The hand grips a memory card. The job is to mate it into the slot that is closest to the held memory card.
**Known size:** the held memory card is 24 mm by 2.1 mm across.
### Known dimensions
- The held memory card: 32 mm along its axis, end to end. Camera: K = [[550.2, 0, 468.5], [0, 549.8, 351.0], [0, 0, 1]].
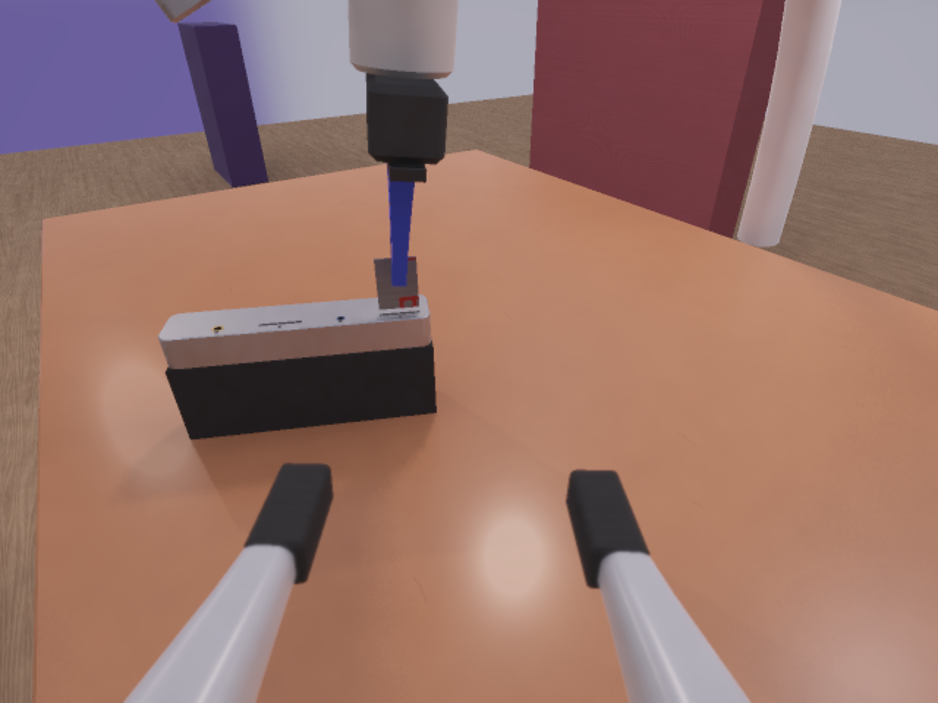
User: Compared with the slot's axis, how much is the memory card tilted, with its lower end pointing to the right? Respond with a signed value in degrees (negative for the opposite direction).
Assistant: 0

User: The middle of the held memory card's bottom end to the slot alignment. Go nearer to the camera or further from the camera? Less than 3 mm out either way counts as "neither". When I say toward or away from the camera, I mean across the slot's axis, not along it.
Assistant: neither
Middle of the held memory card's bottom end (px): (399, 307)
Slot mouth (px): (399, 313)
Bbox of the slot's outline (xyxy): [379, 310, 420, 316]
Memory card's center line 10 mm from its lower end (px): (398, 292)
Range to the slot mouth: 33.5 cm
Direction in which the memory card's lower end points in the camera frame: [0.01, 0.84, 0.54]
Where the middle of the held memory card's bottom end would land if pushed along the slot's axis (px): (399, 313)
